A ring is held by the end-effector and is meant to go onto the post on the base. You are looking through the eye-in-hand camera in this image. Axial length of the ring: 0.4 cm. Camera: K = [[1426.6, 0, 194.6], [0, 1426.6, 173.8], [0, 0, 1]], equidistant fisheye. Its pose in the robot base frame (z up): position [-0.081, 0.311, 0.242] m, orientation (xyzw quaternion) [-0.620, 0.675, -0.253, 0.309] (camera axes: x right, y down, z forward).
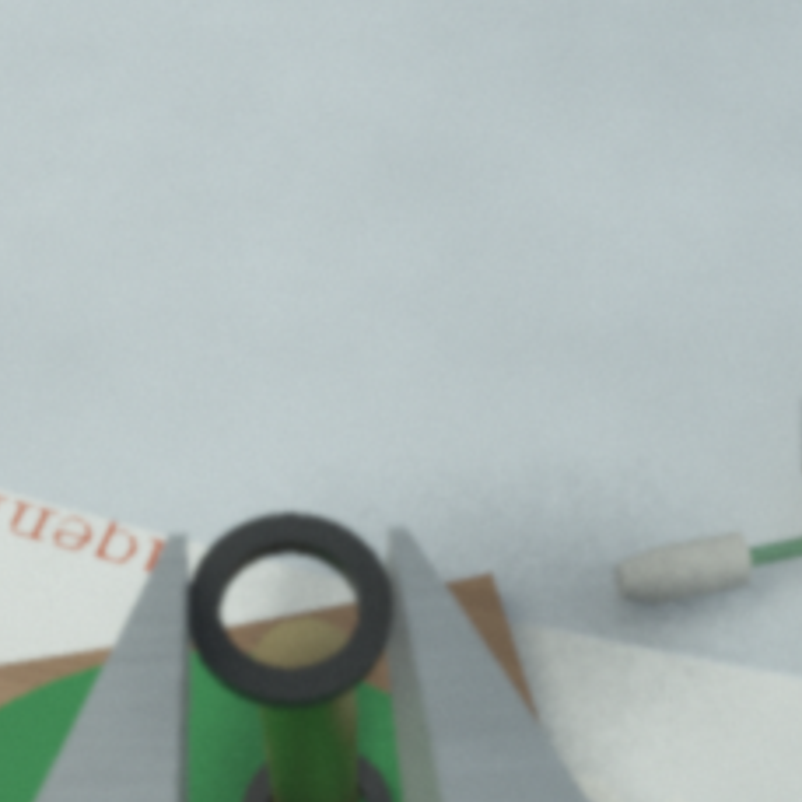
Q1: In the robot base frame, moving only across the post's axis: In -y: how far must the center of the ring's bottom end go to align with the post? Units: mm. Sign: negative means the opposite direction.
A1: 1.2
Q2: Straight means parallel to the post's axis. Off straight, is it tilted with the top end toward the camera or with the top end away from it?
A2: Top toward
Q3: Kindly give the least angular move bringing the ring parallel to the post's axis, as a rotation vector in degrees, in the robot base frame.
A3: [-4, 6, 0]
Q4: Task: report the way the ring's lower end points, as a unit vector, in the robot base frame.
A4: [0.10, 0.06, -0.99]
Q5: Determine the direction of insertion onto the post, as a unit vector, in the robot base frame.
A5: [0.00, 0.00, -1.00]
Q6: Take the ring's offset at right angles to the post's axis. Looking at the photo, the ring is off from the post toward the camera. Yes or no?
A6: Yes
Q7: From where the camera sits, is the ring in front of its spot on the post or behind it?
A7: in front
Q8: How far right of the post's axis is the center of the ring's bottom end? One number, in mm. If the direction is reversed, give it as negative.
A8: -1.2
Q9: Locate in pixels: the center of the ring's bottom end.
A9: (289, 615)
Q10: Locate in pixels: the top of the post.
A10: (303, 663)
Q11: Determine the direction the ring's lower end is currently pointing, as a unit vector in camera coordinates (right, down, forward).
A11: [0.04, 0.65, 0.76]
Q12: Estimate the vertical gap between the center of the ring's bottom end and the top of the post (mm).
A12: 16.5 mm
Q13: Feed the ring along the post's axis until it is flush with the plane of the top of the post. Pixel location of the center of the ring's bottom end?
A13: (295, 674)
